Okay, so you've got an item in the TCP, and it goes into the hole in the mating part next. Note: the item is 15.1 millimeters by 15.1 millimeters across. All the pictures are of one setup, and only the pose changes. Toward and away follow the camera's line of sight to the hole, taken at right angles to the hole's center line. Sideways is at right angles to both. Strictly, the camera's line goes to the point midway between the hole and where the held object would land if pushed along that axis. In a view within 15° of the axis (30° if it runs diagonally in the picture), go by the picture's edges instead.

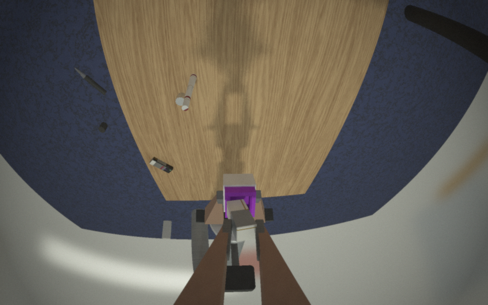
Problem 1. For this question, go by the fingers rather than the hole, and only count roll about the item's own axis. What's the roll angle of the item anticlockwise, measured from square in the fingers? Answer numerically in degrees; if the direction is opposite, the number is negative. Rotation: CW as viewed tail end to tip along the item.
-1.3
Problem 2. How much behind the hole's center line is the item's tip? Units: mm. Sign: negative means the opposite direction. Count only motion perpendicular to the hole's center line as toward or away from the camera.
-1
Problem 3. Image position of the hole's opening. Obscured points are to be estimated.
[240, 205]
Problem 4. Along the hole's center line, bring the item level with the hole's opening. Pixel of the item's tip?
[234, 205]

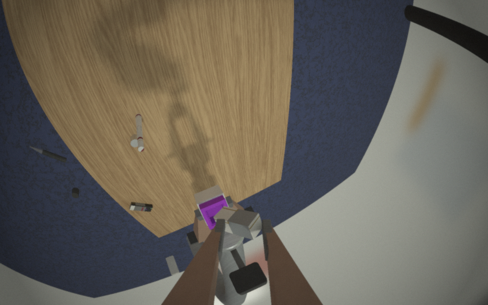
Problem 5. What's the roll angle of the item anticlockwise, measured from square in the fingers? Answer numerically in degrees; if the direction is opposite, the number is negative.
+28.8
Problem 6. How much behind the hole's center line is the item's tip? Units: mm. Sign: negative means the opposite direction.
-14
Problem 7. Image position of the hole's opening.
[217, 215]
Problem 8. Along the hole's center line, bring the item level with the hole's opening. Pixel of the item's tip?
[214, 203]

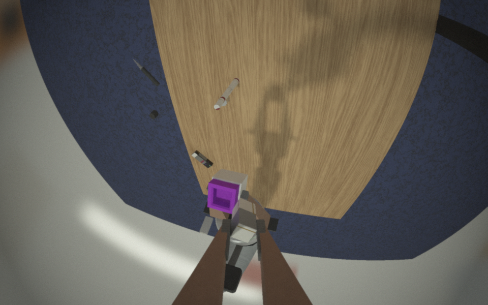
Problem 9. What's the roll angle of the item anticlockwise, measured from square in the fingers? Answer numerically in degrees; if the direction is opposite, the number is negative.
-26.4
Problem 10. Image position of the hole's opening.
[220, 198]
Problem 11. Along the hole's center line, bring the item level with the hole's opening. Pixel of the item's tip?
[245, 204]

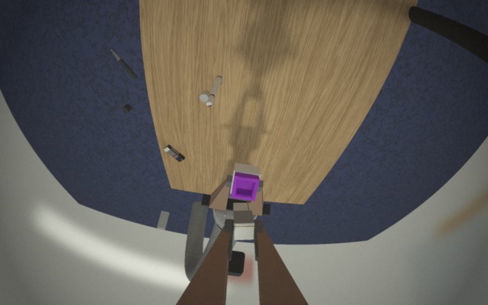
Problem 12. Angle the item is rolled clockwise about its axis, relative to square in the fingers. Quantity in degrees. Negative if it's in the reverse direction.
-0.3
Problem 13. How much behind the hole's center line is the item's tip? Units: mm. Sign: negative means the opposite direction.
-1
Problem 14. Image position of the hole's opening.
[245, 188]
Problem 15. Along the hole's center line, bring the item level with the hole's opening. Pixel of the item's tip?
[242, 188]

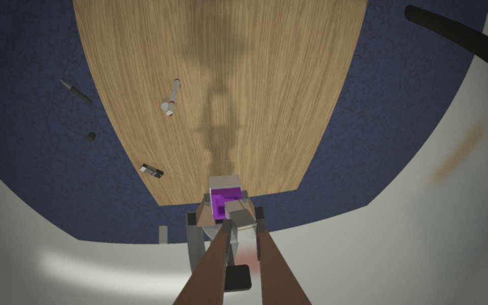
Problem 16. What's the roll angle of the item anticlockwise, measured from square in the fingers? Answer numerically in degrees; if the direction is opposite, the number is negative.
-0.1
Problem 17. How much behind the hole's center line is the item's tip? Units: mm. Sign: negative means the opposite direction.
-2
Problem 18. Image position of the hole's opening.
[227, 206]
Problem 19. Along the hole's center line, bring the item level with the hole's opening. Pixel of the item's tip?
[232, 204]

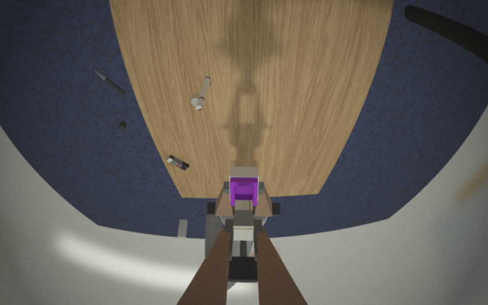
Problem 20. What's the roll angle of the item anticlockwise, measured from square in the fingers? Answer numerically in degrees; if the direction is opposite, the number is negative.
0.0
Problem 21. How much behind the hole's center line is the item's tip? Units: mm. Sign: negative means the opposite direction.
0
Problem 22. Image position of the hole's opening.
[243, 194]
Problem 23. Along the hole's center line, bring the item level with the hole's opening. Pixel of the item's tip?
[243, 194]

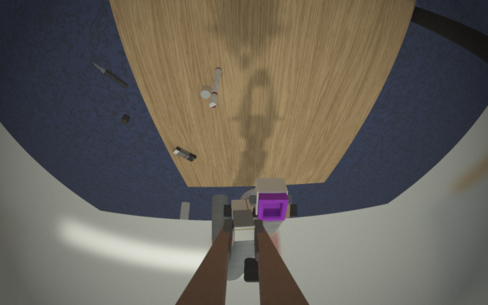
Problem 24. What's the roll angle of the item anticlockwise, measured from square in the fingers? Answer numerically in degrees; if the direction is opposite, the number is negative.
-0.5
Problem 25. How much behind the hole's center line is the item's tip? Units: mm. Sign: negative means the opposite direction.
-15
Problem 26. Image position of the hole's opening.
[272, 210]
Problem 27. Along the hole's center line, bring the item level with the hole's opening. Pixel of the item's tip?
[240, 201]

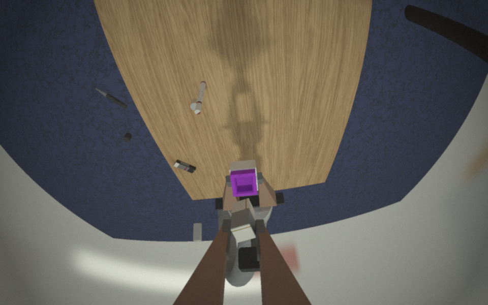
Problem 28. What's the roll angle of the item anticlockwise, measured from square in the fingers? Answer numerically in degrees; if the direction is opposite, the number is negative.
+22.2
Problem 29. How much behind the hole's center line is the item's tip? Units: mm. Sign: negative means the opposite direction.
-1
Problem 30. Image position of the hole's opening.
[244, 185]
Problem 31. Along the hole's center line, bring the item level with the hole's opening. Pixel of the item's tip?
[243, 184]
